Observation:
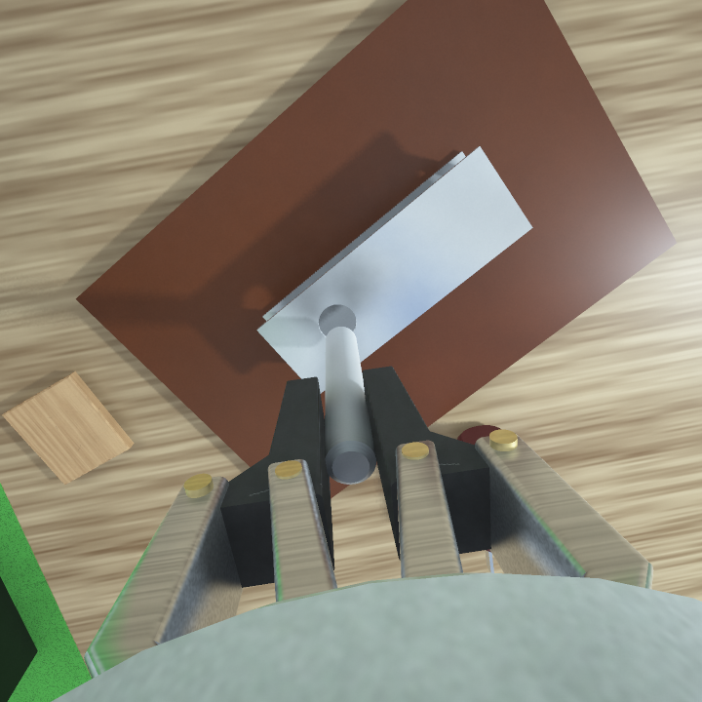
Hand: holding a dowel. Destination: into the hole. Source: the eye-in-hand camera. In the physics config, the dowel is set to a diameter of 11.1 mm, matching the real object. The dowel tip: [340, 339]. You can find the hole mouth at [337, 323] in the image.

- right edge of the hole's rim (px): [356, 319]
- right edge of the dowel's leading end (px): [351, 337]
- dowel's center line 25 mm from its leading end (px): [343, 366]
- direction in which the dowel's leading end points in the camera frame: [-0.05, -0.36, 0.93]

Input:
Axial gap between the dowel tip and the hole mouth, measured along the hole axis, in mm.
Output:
Can't tell exactly from nearly end-on: roughly 0 to 15 mm. A look from the side would settle it.
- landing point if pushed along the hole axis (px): [339, 334]
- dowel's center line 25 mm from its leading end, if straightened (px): [345, 362]

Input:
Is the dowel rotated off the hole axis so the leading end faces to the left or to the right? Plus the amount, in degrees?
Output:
right, 2°

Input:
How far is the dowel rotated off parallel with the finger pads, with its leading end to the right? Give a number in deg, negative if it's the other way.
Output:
2

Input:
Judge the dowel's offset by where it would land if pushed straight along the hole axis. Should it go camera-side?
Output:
Yes.

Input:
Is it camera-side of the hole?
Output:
No.

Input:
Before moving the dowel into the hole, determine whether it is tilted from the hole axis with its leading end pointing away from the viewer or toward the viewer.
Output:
toward

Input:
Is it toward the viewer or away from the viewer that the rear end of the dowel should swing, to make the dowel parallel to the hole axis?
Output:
toward
